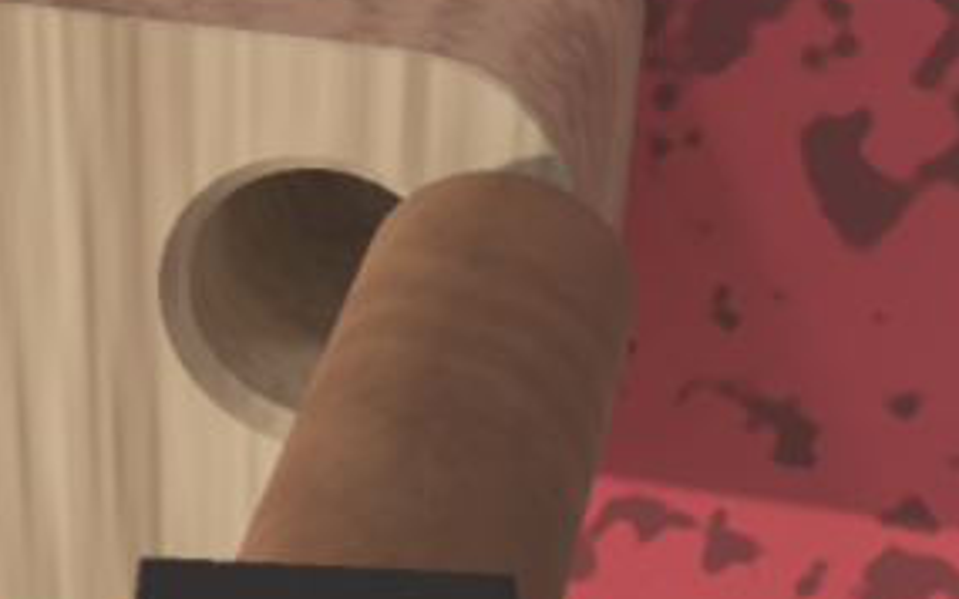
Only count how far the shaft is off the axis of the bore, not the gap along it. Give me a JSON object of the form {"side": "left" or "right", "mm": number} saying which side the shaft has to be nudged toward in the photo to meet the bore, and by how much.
{"side": "left", "mm": 12.6}
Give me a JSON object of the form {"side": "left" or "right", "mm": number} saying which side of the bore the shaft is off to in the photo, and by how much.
{"side": "right", "mm": 12.6}
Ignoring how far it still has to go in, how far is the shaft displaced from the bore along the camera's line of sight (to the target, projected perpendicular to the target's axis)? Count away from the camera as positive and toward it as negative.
-9.8 mm
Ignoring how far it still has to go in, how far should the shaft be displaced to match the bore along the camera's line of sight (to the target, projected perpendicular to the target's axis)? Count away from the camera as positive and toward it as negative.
+9.8 mm
